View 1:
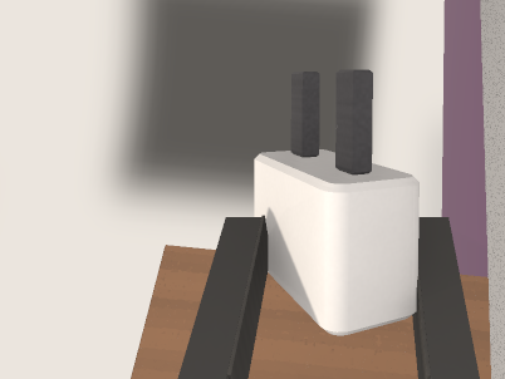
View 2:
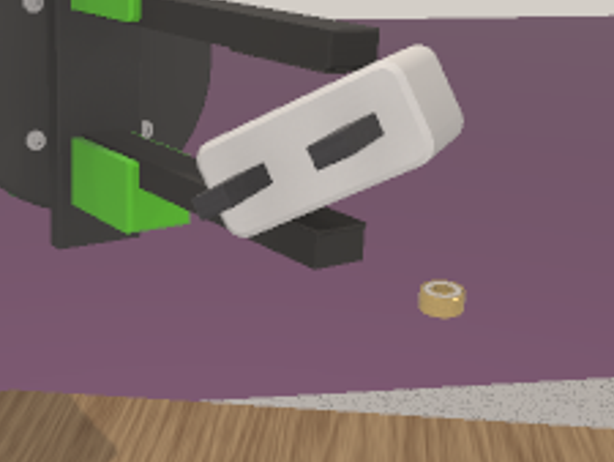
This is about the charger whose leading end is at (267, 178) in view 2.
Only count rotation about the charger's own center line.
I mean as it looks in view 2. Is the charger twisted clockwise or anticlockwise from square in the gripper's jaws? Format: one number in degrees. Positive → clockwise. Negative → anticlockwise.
-30

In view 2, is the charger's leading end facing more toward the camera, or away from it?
Toward
